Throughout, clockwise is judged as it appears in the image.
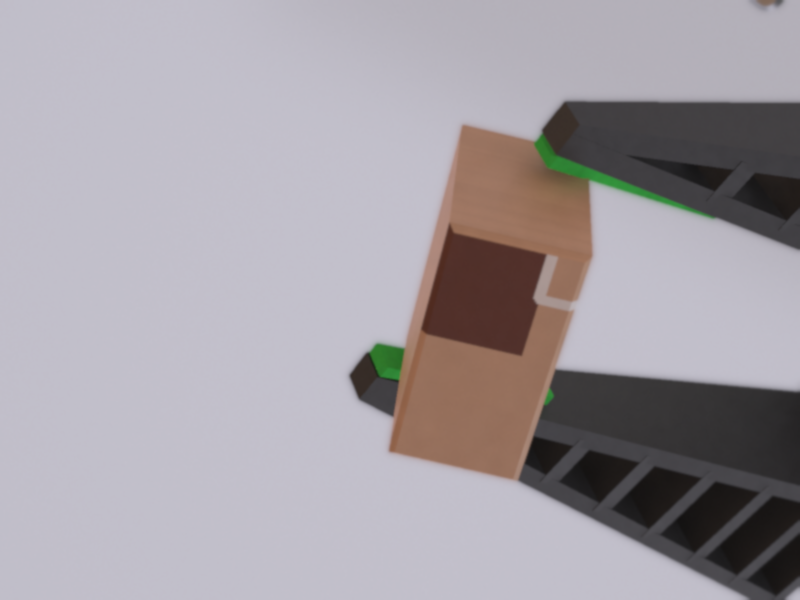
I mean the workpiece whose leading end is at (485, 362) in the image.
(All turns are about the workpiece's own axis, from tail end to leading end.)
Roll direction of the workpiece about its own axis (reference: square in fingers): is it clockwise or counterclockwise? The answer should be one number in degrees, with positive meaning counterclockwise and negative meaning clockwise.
+20
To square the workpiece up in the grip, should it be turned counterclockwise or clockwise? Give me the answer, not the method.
clockwise
